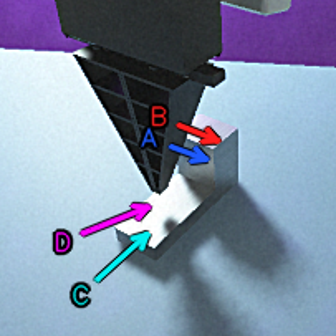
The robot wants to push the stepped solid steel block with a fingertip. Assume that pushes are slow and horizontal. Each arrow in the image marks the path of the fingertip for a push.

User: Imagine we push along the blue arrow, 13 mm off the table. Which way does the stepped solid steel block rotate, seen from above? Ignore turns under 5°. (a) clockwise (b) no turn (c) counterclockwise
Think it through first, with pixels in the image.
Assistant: The push goes from (171, 146) to (206, 159).
In the image, it goes mostly right.
The center of mass is at (194, 177).
The push's line passes above the center of mass.
Pushing right, above the center of mass, turns it clockwise.
Answer: a
